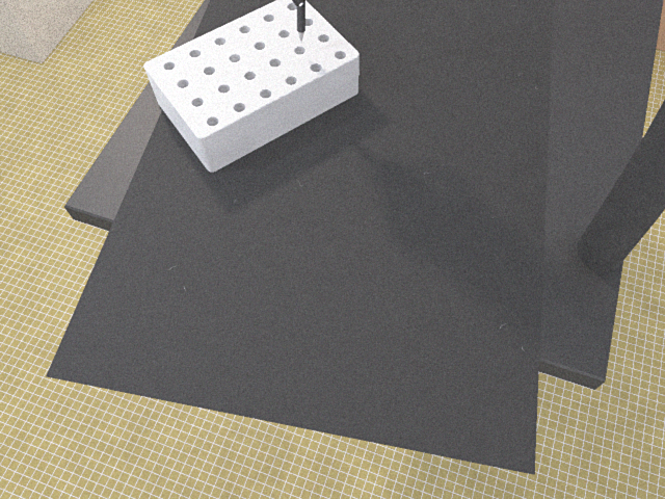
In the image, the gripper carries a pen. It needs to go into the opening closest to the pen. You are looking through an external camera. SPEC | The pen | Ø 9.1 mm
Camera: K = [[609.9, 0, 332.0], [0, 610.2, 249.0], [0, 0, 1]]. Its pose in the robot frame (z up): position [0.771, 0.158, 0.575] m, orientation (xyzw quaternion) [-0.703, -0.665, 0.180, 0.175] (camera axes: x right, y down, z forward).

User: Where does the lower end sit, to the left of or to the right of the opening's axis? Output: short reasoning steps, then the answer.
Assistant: Lower end at (301, 43), opening at (299, 50)
Gap along the axis ≈ 12.8 mm
Pushed straight in, it lands at (302, 52)
Its miss has a component of 1.9 px to the right
Scale that way ≈ 0.94 px/mm
Offset = 1.9 / 0.94 = 2.0 mm
So: Right

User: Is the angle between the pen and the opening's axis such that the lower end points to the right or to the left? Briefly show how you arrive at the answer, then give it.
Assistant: Lower end at (301, 43)
30 mm back along its center line: (301, 18)
If it were straight, that would be at (299, 20)
The difference has a component of 2.0 px to the right
At about 1.0 px/mm, that's 2.0 / 1.0 = 2.0 mm
Its top leans asin(2.0 / 30) = 4° that way, so its lower end points to the left
So: Left

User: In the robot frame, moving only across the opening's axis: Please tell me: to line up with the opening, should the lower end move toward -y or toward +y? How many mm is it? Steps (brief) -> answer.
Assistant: Move to the right ≈ -2.0 mm, along [-0.04, 1.00, 0.00]
Move away from the viewer ≈ 4.3 mm, along [-1.00, -0.04, 0.00]
y: -2.0 × 1.0 + 4.3 × -0.04 = -2.2 mm
So: -y, 2.2 mm

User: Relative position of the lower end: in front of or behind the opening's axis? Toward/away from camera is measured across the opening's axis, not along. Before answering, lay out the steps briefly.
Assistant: Lower end at (301, 43), opening at (299, 50)
Gap along the axis ≈ 12.8 mm
Pushed straight in, it lands at (302, 52)
Its miss has a component of 2.9 px toward the viewer
Scale that way ≈ 0.67 px/mm
Offset = 2.9 / 0.67 = 4.3 mm
So: In front

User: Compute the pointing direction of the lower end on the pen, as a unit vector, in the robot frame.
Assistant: [0.08, -0.06, -0.99]

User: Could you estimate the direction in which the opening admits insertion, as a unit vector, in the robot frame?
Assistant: [0.00, 0.00, -1.00]

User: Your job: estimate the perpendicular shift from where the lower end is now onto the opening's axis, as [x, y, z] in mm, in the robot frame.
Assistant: [-4.3, -2.2, 0.0]

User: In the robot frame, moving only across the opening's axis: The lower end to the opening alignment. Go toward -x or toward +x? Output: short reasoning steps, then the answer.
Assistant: Move to the right ≈ -2.0 mm, along [-0.04, 1.00, 0.00]
Move away from the viewer ≈ 4.3 mm, along [-1.00, -0.04, 0.00]
x: -2.0 × -0.04 + 4.3 × -1.0 = -4.2 mm
So: -x

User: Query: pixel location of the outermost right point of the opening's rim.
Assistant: (305, 49)

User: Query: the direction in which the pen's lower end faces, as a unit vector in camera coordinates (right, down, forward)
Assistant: [-0.04, 0.56, 0.83]

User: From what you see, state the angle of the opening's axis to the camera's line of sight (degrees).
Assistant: 47°

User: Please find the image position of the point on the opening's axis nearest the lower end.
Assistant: (299, 40)
